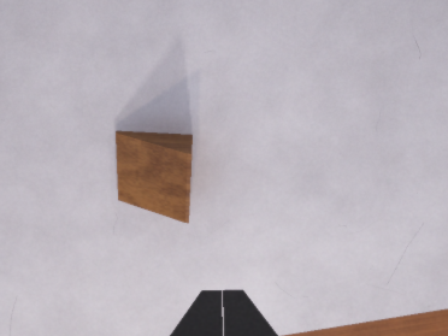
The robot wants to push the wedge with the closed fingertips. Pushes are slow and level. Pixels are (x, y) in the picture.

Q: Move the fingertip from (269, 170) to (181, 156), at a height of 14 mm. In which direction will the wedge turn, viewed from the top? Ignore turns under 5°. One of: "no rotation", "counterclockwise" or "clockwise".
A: counterclockwise
